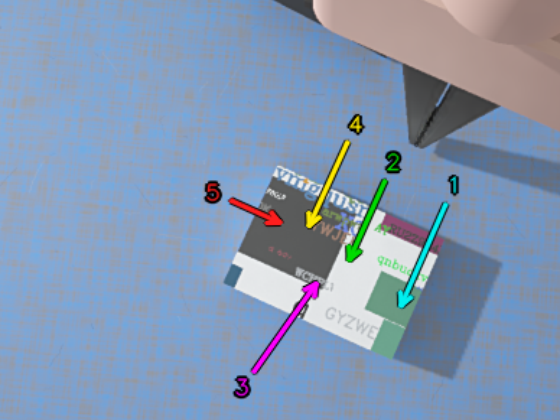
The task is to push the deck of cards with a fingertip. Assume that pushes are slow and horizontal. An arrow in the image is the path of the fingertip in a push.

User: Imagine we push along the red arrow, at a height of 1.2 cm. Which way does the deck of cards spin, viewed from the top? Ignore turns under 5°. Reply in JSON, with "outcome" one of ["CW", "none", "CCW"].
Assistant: {"outcome": "none"}
